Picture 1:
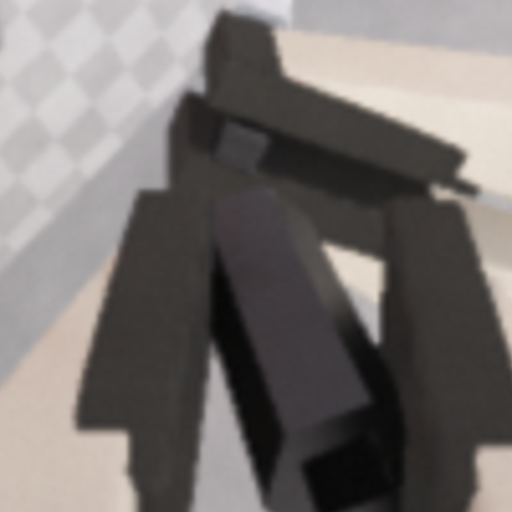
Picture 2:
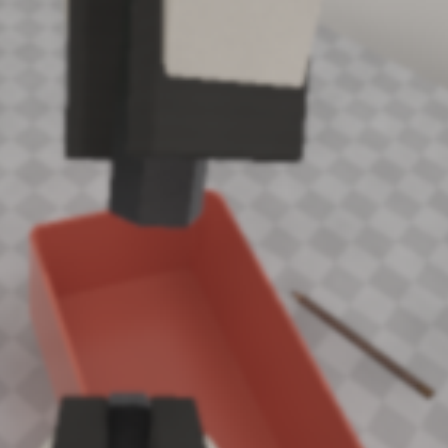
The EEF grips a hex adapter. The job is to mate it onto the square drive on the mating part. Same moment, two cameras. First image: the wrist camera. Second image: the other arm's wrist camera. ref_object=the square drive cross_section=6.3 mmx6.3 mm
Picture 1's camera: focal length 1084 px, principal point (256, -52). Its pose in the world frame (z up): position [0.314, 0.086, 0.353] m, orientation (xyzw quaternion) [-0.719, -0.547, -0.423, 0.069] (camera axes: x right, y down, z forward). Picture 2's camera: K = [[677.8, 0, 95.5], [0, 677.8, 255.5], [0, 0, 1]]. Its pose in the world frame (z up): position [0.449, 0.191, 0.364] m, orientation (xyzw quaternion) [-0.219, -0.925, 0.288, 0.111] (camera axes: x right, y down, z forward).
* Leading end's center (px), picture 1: (248, 239)
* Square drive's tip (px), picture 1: (239, 150)
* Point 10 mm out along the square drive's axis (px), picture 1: (234, 183)
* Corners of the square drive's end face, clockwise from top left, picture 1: (226, 122), (269, 139), (251, 178), (209, 161)
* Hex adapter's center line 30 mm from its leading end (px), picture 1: (323, 421)
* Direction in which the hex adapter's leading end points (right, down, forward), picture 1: [-0.22, -0.27, 0.94]
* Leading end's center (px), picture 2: (154, 214)
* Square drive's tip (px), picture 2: (128, 397)
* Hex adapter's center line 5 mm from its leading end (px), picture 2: (158, 181)
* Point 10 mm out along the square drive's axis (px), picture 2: (129, 334)
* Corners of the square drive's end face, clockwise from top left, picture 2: (108, 391), (148, 391), (150, 405), (108, 404)
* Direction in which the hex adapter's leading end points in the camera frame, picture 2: [-0.07, 0.93, 0.37]
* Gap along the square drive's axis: 28.6 mm
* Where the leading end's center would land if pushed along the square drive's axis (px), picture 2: (151, 401)
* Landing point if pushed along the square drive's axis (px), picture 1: (258, 133)
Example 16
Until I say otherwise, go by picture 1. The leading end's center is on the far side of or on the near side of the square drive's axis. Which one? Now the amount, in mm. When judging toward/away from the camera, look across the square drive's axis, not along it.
Near side, 2.9 mm
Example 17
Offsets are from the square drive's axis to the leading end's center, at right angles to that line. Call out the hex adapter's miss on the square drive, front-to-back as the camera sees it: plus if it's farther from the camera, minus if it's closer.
-2.9 mm
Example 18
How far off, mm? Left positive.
-2.4 mm
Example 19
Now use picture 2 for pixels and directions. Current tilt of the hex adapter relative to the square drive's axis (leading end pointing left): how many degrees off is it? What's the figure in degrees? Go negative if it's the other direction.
+4.9
